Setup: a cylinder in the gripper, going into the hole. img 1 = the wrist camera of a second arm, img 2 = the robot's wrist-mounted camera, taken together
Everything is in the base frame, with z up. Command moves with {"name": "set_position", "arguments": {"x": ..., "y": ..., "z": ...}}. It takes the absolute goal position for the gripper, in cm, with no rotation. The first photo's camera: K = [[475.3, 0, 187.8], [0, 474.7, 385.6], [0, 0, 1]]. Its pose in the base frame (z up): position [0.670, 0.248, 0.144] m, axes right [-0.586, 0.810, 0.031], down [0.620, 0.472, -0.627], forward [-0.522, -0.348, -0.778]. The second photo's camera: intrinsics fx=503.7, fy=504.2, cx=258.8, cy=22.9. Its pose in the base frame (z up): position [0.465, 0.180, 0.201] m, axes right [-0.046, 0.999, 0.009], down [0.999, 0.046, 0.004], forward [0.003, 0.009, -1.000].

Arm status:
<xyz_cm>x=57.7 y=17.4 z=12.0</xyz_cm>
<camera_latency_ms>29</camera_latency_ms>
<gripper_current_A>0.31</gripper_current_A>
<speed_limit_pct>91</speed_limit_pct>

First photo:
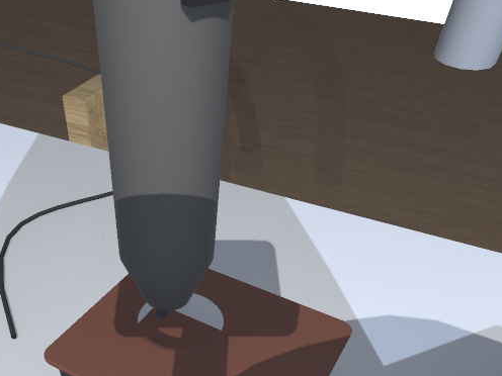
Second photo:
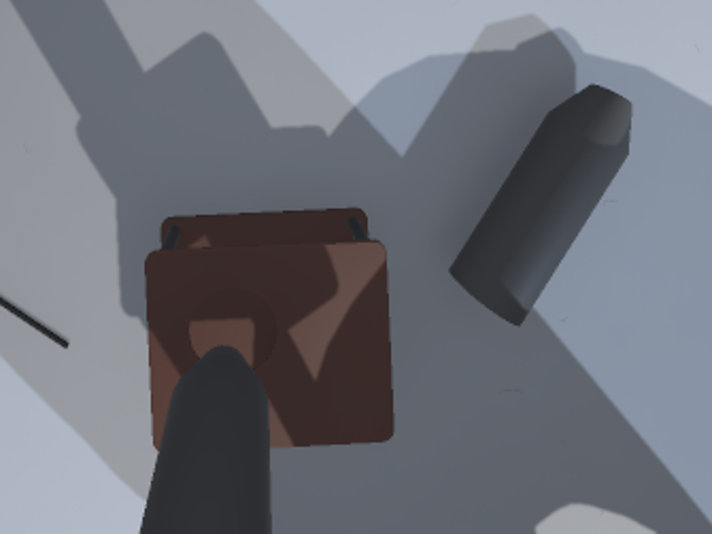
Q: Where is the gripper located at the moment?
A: x=57.7 y=17.4 z=12.0

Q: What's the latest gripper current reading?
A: 0.31 A

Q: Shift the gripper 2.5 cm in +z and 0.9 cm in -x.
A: {"name": "set_position", "arguments": {"x": 56.8, "y": 17.4, "z": 14.5}}

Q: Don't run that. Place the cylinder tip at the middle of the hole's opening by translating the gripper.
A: {"name": "set_position", "arguments": {"x": 57.3, "y": 17.6, "z": 10.9}}
